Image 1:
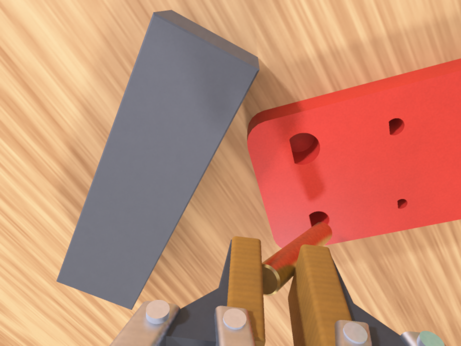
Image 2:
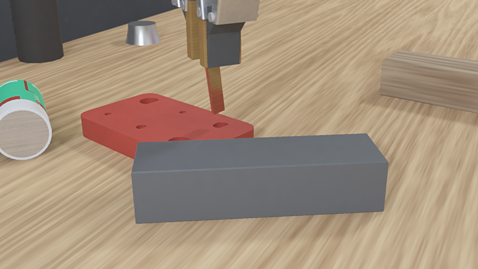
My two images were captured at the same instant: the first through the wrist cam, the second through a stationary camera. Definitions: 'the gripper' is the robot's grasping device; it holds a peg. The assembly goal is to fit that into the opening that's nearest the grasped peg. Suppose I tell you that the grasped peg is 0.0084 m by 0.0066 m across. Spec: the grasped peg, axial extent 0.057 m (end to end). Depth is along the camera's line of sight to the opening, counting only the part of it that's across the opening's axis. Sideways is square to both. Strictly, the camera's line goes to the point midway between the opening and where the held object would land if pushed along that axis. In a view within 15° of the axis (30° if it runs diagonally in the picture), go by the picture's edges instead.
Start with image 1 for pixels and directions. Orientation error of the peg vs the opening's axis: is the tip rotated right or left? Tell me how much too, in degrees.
18° right
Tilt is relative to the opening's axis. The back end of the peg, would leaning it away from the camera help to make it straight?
Yes
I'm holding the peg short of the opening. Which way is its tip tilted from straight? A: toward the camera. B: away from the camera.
B
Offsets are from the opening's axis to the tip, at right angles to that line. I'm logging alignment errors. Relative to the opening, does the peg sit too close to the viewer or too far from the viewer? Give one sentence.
It sits too close to the viewer.
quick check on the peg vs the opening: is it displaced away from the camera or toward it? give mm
toward the camera, 2 mm
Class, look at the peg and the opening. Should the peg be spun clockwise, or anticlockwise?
anticlockwise
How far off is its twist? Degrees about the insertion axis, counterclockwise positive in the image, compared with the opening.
-22
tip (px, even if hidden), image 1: (322, 232)
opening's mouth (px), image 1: (317, 221)
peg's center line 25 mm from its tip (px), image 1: (302, 248)
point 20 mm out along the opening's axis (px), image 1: (327, 251)
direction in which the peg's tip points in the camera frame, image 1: [0.49, -0.08, 0.87]
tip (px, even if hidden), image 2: (218, 110)
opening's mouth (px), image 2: (220, 124)
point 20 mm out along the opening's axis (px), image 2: (219, 94)
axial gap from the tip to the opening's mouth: 10 mm
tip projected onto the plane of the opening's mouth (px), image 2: (218, 125)
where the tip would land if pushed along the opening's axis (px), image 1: (317, 218)
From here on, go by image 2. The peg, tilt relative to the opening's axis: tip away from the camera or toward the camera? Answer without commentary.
away
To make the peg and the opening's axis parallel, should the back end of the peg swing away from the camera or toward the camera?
away
